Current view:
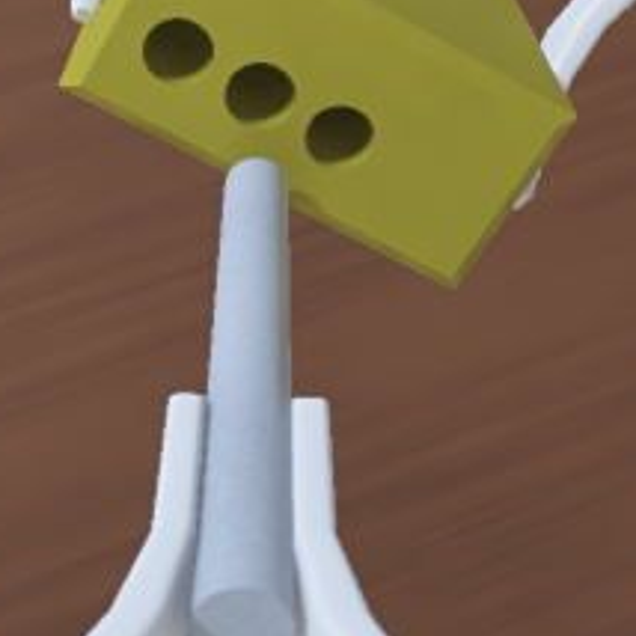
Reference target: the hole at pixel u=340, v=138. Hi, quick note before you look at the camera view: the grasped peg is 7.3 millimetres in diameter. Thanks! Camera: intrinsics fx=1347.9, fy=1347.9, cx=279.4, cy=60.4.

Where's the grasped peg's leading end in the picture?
(256, 186)
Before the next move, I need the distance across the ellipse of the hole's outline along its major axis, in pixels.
71 px
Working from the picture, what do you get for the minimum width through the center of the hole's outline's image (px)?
64 px
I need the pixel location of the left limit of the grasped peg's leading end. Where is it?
(225, 187)
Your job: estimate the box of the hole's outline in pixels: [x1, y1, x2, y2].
[305, 105, 375, 170]
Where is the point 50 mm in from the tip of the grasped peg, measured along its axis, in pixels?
(247, 457)
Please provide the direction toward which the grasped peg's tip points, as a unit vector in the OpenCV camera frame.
[0.00, -0.35, 0.94]
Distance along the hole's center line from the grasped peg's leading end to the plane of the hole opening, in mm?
2 mm
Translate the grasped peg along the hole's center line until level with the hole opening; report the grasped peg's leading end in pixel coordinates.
(256, 178)
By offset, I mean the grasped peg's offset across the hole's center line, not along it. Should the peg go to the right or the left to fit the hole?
It should go to the right.
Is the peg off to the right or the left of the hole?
It's off to the left.
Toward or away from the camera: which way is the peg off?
Away from the camera
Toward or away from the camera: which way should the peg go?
Toward the camera
